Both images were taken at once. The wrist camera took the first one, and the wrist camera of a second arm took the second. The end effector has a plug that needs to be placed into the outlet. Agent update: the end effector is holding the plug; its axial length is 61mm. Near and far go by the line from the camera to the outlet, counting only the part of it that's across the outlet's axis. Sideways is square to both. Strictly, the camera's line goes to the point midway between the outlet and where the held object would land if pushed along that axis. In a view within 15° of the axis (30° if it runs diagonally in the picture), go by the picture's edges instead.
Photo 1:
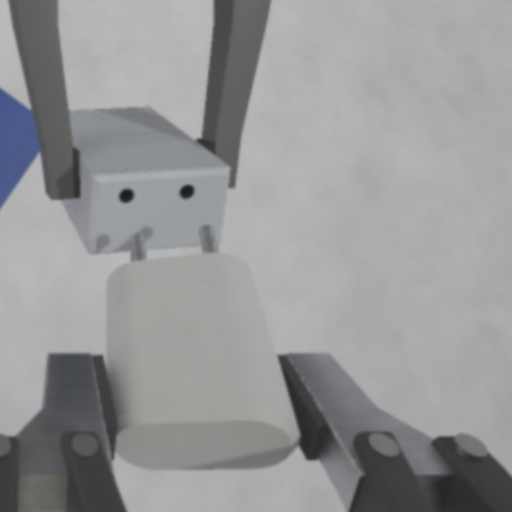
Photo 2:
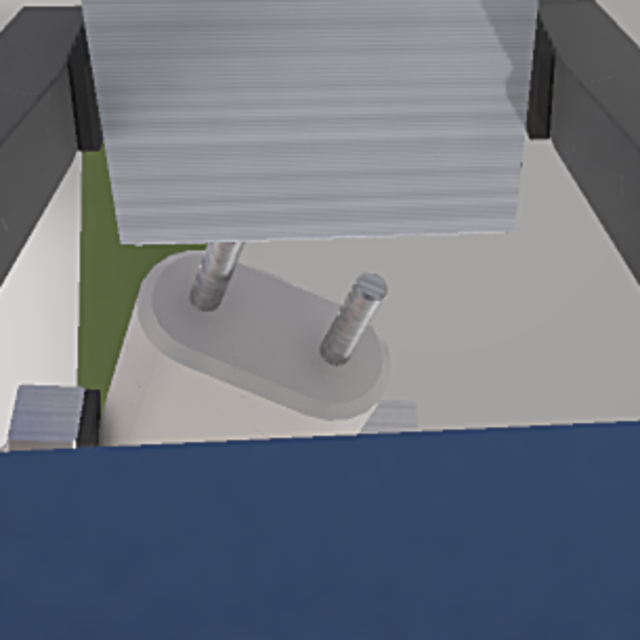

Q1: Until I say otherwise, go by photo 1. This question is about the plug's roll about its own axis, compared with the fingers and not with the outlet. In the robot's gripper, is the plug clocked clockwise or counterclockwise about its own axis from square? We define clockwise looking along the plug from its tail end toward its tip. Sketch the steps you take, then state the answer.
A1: Across its tip, its midline runs from (130,238) to (214,228)
Square in the fingers, that would run from (129,229) to (213,238)
So it's rolled about 17° counterclockwise
Answer: Counterclockwise

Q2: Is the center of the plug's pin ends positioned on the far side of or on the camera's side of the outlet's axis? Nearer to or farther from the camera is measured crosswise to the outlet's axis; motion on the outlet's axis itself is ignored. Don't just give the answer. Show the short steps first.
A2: Photo 1: tip at (171,233), outlet at (157,193)
Photo 2: tip at (303,255), outlet at (303,211)
Let g be the gap along the axis, d the offset away from photo 1's camera, and s the offset to the right in photo 1
s ≈ -4.5 mm
In photo 1 it looks 10.8 mm out along the axis: 0.55 g + 0.83 d + 0.02 s = 10.8
In photo 2 it looks 5.6 mm out along the axis: 0.76 g - 0.49 d + 0.43 s = 5.6
Solving: g = 12.9 mm, d = 4.6 mm
Answer: Far side

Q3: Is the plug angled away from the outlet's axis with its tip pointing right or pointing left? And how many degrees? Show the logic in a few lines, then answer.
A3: Tip at (171,233)
50 mm back along its center line: (192,393)
If it were straight, that would be at (272,354)
The difference has a component of 86.7 px left
At about 4.85 px/mm, that's 86.7 / 4.85 = 17.9 mm
Its tail end leans asin(17.9 / 50) = 21° that way, so its tip points right
Answer: 21° right

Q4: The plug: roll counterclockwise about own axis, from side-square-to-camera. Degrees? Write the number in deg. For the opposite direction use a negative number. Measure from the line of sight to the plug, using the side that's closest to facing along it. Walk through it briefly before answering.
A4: Across its tip, its midline runs from (130,238) to (214,228)
Square to the camera, that would run from (129,237) to (214,230)
So it's rolled about 3° counterclockwise
Answer: 3

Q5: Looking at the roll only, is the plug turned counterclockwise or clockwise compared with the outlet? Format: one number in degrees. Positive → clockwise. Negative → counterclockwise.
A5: -17

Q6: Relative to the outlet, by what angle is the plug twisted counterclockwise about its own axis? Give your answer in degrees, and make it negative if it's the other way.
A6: 17
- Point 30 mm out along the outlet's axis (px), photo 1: (202,244)
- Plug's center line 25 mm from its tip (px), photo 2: (257,353)
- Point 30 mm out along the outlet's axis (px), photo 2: (310,386)
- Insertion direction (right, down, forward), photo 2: [0.04, -0.79, -0.61]
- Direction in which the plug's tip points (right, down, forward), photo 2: [0.34, -0.61, -0.71]
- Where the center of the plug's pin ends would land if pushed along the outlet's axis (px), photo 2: (300,175)
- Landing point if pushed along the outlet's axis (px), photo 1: (154,213)
